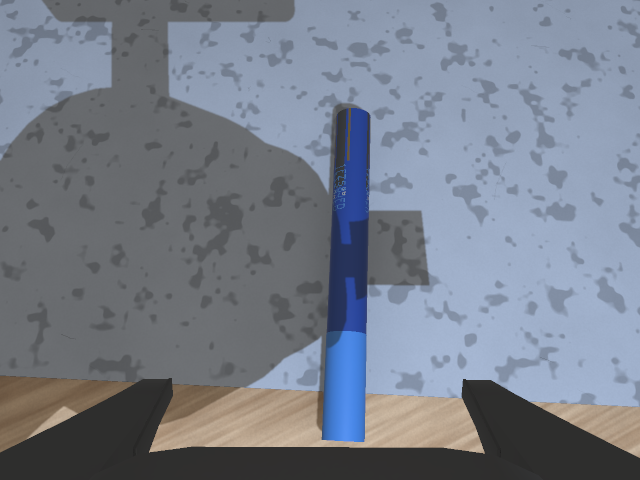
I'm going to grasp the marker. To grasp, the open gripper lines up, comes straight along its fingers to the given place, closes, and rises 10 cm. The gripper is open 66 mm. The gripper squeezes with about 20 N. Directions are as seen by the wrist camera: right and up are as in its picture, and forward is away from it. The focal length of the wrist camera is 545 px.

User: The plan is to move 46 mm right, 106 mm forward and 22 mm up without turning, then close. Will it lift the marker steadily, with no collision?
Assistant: No
